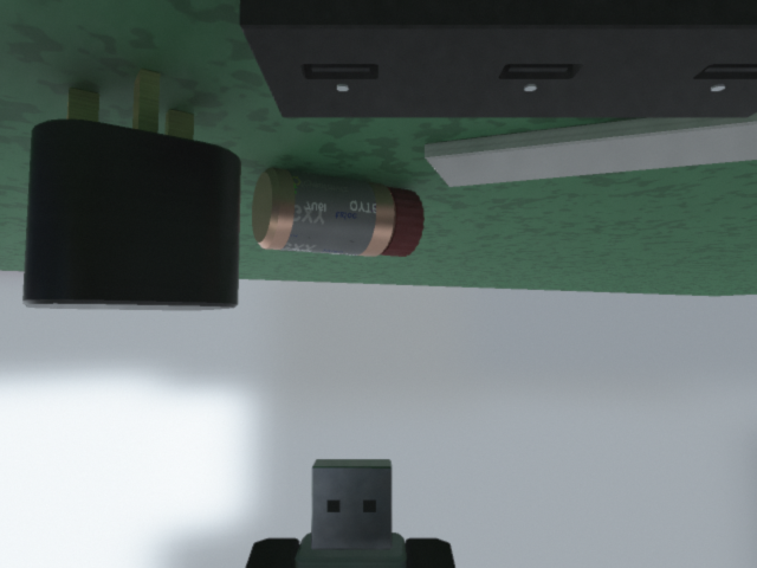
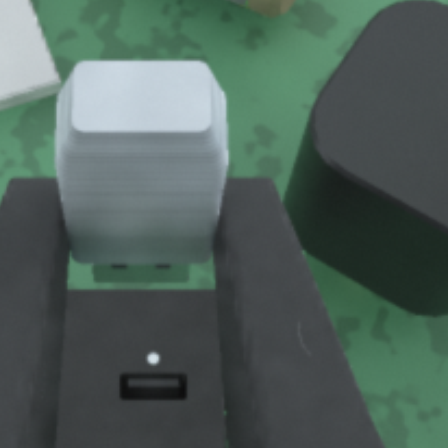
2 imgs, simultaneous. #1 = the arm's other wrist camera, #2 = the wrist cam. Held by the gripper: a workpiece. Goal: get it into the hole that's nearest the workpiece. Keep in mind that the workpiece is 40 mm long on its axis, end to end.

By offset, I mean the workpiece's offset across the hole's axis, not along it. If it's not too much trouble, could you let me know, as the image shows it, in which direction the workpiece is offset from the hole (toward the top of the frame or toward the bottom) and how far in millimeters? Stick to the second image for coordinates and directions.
Toward the bottom of the frame, 1.0 mm
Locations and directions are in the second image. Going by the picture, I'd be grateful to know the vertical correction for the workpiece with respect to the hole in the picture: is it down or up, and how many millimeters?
Up, 1.0 mm
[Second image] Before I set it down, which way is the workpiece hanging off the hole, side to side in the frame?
Left
